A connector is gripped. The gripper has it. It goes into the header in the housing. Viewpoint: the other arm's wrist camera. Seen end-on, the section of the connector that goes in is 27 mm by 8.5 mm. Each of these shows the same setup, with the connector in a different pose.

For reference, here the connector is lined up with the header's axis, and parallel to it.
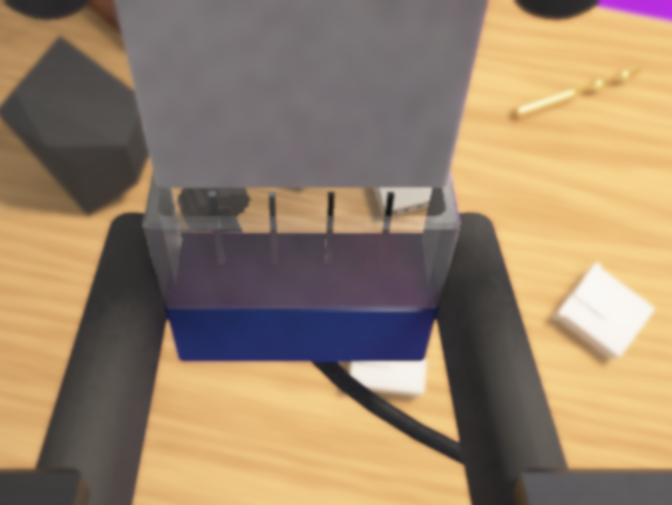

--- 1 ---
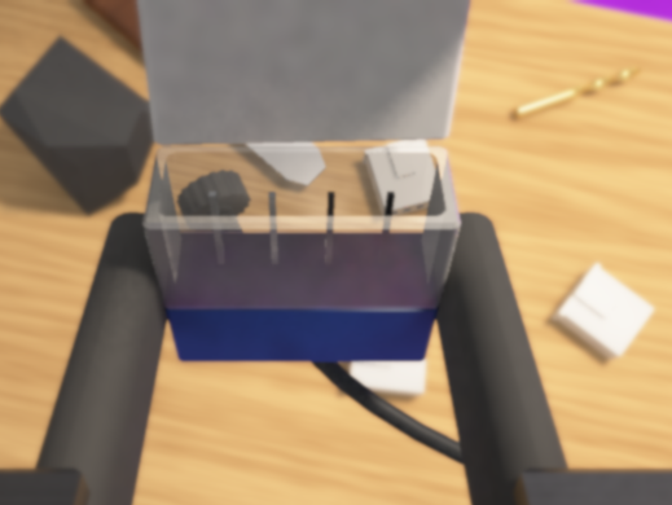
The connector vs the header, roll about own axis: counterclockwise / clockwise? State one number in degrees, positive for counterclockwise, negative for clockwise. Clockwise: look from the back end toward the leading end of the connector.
5
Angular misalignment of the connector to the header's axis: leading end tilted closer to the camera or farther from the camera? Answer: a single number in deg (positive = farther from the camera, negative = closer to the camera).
-15
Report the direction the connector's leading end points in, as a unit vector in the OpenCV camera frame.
[-0.02, 0.78, 0.62]

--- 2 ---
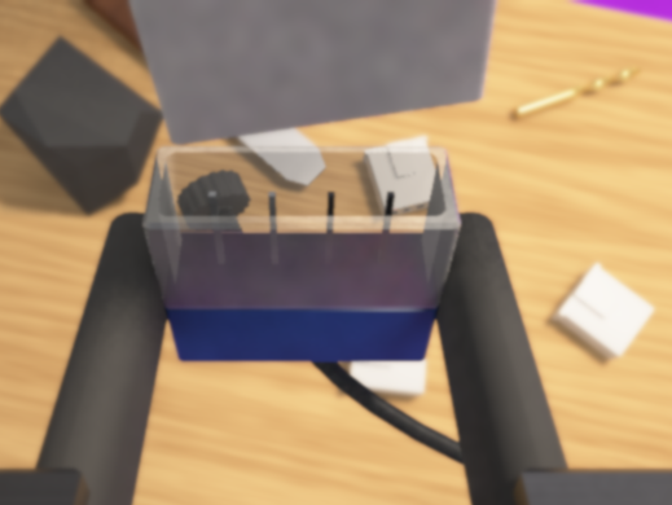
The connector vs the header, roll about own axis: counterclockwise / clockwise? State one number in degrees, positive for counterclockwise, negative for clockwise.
7
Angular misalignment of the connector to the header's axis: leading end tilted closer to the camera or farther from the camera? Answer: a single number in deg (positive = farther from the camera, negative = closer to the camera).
0
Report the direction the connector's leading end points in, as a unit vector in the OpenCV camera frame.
[0.08, 0.60, 0.80]

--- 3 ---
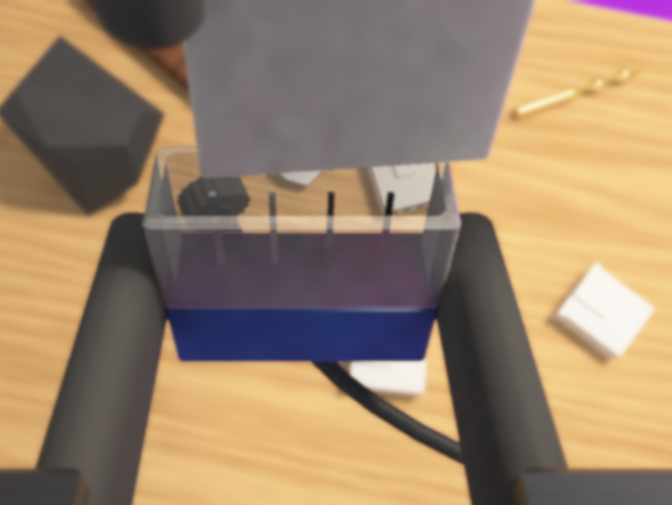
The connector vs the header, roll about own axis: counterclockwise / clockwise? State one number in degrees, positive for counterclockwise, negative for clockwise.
7
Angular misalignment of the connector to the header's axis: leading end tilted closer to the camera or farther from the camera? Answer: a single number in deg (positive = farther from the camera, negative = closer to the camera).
0
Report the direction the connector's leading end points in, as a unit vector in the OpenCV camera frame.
[-0.02, 0.61, 0.80]
